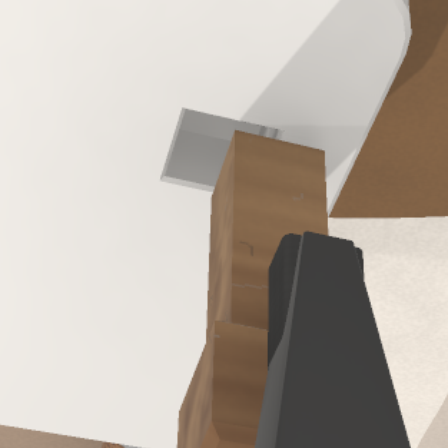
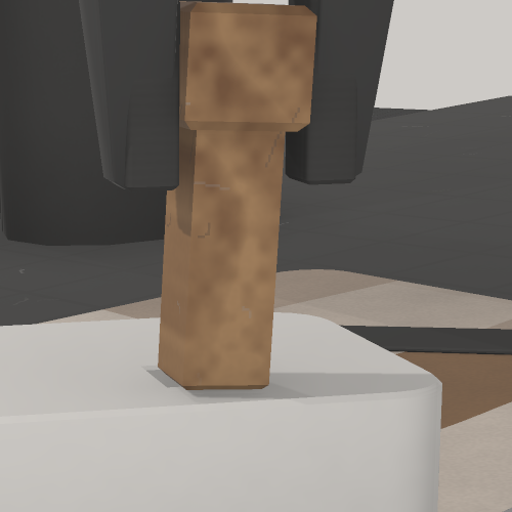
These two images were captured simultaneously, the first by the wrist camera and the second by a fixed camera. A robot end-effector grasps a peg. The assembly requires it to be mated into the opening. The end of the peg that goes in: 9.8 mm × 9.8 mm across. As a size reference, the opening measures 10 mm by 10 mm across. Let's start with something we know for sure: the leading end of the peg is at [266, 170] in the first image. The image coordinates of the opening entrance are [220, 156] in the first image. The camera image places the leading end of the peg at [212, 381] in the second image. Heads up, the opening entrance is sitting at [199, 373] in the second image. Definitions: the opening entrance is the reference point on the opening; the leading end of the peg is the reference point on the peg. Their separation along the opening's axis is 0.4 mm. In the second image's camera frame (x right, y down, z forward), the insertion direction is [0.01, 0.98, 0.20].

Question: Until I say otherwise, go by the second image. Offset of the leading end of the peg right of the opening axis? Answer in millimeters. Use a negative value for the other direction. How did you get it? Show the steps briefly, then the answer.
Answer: Leading end at [212, 381], opening at [199, 373]
Gap along the axis ≈ 0.4 mm
Pushed straight in, it lands at [211, 384]
Its miss has a component of 12.5 px right
Scale that way ≈ 8.92 px/mm
Offset = 12.5 / 8.92 = 1.4 mm
Final answer: 1.4
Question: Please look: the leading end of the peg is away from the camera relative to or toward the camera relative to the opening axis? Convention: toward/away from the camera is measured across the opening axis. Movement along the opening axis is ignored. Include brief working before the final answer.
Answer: The second image: leading end at [212, 381], opening at [199, 373]
The first image: leading end at [266, 170], opening at [220, 156]
Let g be the gap along the axis, d the offset away from the second image's camera, and s the offset to the right in the second image
s ≈ 1.4 mm
In the second image it looks -0.8 mm out along the axis: 0.97 g + 0.23 d = -0.8
In the first image it looks 5.1 mm across the axis (right is positive): -0.86 d + 0.51 s = 5.1
Solving: g = 0.4 mm, d = -5.1 mm
Final answer: Toward
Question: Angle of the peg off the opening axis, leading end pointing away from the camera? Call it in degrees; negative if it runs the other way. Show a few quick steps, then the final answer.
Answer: If it were straight, the peg would be seen about 77° from end-on
It's seen about 78° from end-on
Its tail end leans 78 - 77 = 1° away from the camera, so its leading end points toward the camera
Final answer: -1
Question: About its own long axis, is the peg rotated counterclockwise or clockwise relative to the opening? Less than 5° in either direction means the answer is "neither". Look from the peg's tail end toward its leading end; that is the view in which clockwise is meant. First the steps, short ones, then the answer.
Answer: Across its leading end, its midline runs from [174, 381] to [248, 380]
Matched to the opening, that would run from [174, 381] to [248, 380]
So it's rolled about 0°
Final answer: neither
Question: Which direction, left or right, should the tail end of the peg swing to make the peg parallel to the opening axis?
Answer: Left
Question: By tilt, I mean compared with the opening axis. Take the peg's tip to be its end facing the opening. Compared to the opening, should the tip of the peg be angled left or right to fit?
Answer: Right.
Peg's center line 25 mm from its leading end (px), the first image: [267, 346]
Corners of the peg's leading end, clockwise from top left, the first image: [239, 131], [317, 149], [293, 207], [218, 190]
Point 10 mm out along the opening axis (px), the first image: [217, 224]
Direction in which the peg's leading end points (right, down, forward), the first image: [-0.01, -0.78, 0.63]
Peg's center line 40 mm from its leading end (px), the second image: [233, 16]
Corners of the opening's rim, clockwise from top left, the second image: [145, 366], [227, 362], [256, 381], [169, 386]
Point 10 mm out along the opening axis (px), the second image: [200, 287]
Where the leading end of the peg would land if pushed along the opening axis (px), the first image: [266, 168]
